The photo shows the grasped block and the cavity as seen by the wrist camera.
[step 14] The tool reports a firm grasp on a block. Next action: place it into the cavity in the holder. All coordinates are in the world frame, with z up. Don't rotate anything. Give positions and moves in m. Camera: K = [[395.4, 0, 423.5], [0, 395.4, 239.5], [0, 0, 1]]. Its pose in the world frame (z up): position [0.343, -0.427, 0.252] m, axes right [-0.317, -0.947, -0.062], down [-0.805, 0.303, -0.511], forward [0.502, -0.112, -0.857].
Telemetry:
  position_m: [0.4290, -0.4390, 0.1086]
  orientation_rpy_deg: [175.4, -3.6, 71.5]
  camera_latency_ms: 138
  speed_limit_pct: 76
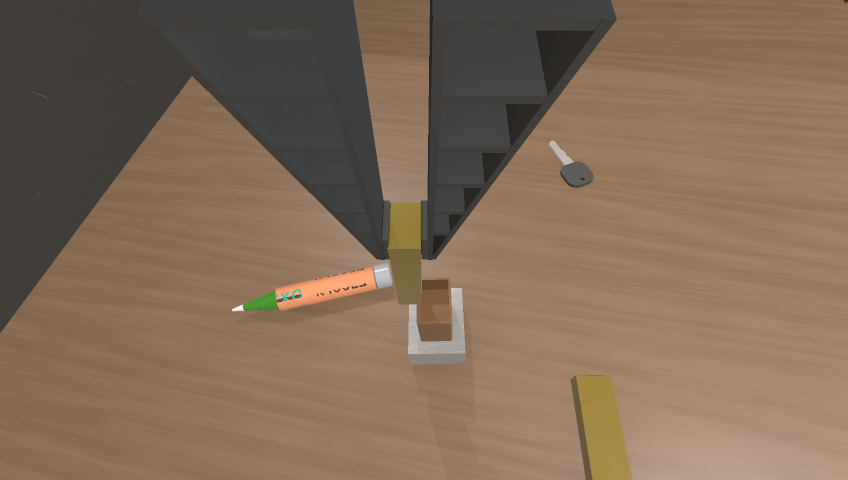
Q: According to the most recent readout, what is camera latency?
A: 138 ms

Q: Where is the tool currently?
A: [0.4290, -0.4390, 0.1086]

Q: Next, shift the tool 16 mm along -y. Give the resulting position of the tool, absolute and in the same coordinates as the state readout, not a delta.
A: [0.4290, -0.4550, 0.1086]
